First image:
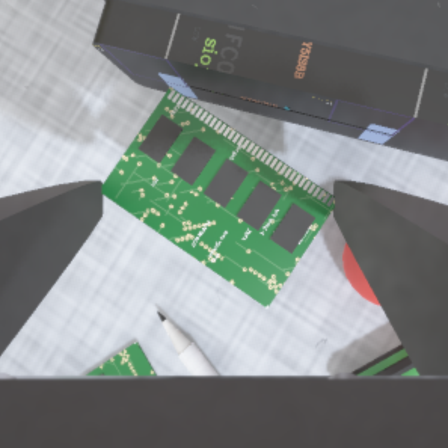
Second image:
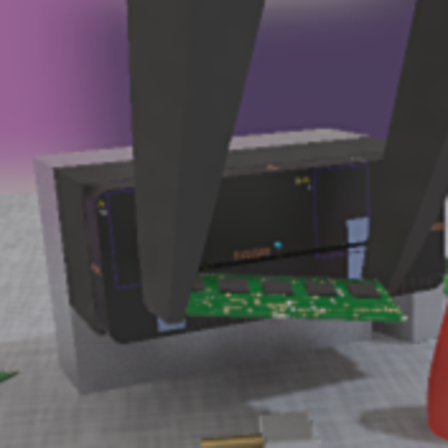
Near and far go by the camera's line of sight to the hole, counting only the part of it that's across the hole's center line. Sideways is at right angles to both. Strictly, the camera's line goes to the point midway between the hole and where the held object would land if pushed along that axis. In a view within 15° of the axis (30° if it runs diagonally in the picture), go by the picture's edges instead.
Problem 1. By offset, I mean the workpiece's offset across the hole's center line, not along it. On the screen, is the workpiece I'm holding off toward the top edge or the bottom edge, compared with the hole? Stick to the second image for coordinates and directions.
bottom
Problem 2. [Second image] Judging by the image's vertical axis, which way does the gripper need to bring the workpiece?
Up
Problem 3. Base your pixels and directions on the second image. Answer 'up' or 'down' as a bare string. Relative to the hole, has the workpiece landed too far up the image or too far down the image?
down
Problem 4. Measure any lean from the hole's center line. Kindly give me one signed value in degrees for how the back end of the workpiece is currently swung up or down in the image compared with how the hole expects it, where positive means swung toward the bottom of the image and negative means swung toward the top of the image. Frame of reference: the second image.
+10.0°
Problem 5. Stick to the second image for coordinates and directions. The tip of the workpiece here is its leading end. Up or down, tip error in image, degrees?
Up 10.0°
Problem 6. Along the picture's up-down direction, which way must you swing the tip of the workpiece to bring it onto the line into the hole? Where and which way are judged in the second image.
Downward
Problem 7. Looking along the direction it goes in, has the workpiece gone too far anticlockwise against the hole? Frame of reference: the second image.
No
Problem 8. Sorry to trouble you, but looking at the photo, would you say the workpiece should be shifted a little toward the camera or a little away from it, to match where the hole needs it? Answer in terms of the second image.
away
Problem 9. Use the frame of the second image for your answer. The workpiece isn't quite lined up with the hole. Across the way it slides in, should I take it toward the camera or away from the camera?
away
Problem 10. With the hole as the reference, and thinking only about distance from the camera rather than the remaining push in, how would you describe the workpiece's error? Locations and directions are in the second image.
Closer to the camera than the target
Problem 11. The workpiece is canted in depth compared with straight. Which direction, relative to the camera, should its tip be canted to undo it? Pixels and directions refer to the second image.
Toward the camera
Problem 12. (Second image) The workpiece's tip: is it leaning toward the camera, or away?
away
